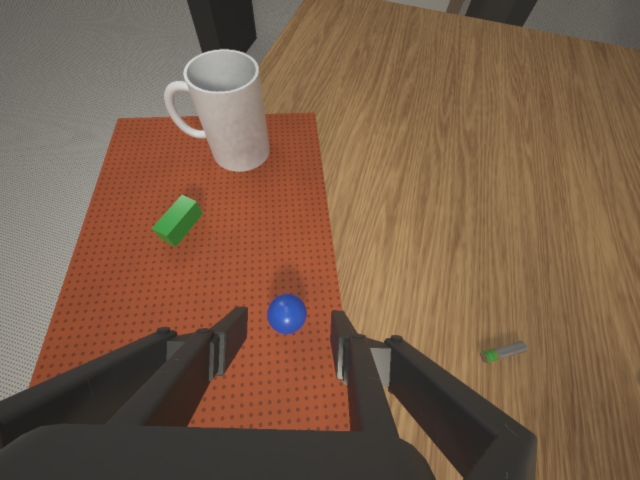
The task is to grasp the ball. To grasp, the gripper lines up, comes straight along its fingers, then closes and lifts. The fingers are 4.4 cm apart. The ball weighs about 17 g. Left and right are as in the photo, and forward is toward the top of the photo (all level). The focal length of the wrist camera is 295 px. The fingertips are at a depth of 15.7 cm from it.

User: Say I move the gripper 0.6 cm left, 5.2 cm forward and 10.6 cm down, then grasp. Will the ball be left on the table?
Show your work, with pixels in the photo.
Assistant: Open fingertips: (267, 293) and (314, 295)
Their height above the table: 3.4 cm
Way in: clear.
The fingers overlap it by 0.8 cm from their tips.
They meet a corner or a slope.
That's too steep for friction to hold.
Answer: Yes

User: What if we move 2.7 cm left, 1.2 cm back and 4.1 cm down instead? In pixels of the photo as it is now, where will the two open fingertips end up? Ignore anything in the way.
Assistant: (214, 356) and (284, 358)

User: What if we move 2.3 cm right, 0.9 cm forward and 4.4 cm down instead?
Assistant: (293, 324) and (358, 327)
